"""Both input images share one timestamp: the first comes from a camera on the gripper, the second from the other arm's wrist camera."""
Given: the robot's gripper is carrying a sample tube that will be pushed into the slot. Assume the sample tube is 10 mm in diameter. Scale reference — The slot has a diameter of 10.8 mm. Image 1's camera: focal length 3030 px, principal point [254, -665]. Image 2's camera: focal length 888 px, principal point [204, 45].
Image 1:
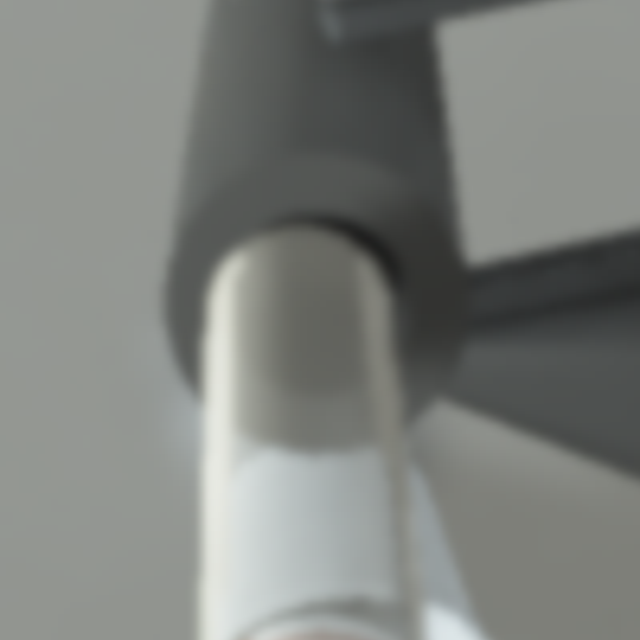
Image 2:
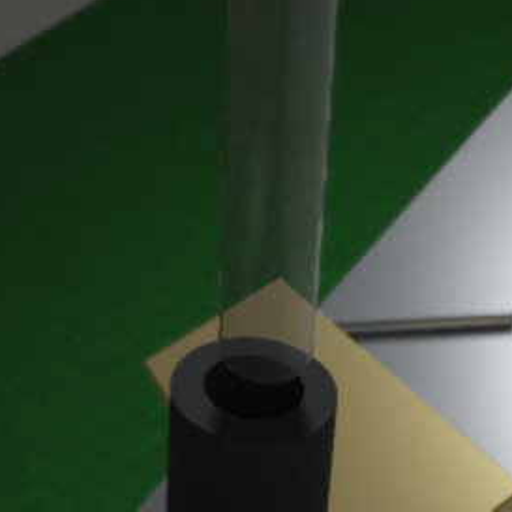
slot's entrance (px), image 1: [316, 305]
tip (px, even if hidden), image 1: [298, 308]
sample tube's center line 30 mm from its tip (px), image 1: [311, 551]
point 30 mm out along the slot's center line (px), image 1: [313, 535]
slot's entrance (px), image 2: [253, 385]
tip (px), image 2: [265, 356]
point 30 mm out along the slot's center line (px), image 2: [270, 118]
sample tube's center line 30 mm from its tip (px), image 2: [278, 88]
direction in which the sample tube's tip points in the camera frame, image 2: [-0.02, 0.96, 0.29]
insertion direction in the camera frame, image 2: [-0.04, 0.96, 0.26]
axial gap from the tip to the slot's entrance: 3.0 mm
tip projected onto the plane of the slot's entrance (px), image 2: [263, 381]
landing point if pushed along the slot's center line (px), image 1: [299, 288]
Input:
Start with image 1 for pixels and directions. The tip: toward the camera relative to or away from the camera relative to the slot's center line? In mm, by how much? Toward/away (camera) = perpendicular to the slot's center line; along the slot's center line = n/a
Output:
toward, 0.9 mm
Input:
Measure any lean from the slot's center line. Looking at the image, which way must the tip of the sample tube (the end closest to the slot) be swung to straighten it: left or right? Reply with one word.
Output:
right
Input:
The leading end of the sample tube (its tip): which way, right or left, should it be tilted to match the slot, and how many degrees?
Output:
Right, 2°
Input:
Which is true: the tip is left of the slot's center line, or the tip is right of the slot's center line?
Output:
left
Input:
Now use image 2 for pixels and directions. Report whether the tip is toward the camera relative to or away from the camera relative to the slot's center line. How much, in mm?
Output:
away, 0.9 mm
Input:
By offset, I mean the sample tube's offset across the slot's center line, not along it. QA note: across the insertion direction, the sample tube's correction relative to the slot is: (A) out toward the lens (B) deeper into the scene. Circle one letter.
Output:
A
